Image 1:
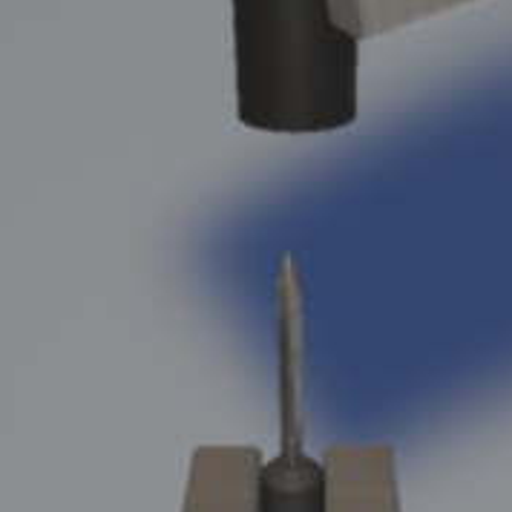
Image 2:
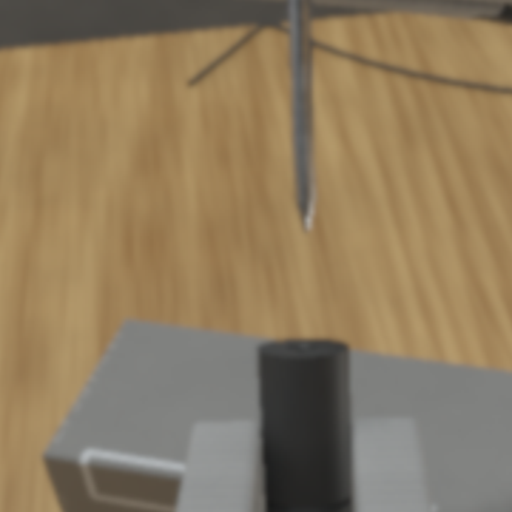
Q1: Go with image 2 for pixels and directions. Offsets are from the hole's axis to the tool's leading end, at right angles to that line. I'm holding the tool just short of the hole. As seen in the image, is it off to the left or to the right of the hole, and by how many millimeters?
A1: To the right, 0.7 mm

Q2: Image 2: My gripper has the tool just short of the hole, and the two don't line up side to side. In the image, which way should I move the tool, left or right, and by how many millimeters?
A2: Left, 0.7 mm

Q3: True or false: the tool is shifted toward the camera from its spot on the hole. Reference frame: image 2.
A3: False

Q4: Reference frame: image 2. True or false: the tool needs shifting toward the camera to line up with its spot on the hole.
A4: True

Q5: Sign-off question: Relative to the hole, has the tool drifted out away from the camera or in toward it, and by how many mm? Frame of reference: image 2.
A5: Out away from the camera, 1.5 mm
